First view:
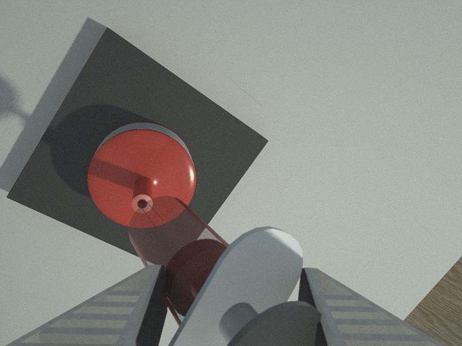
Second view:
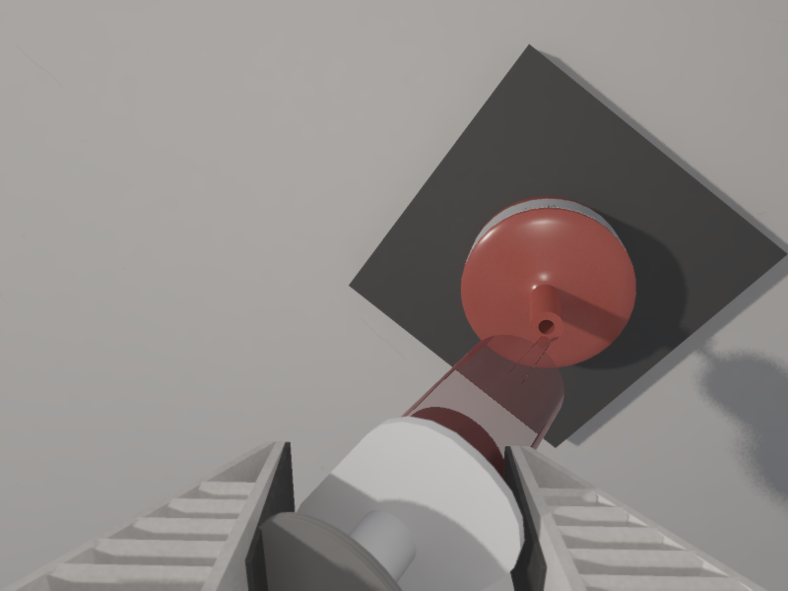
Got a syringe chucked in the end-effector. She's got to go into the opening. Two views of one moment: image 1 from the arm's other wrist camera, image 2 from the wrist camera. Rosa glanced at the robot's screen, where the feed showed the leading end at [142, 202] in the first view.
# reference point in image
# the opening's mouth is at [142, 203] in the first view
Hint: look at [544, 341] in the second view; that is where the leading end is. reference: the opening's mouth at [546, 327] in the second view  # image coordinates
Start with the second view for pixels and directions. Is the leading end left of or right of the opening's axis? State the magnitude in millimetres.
1 mm left

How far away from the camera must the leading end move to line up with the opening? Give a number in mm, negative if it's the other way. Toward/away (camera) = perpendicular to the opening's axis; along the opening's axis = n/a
-3

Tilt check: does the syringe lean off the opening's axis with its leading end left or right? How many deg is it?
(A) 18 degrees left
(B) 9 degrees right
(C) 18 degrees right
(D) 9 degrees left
C
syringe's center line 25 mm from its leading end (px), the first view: [161, 226]
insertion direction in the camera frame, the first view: [-0.21, -0.34, 0.92]
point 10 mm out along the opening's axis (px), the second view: [547, 342]
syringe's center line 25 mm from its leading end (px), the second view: [511, 382]
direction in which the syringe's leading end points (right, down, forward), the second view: [0.53, -0.31, 0.79]
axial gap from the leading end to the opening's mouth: 4 mm
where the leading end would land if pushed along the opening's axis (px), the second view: [544, 335]
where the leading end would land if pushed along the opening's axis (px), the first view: [142, 198]
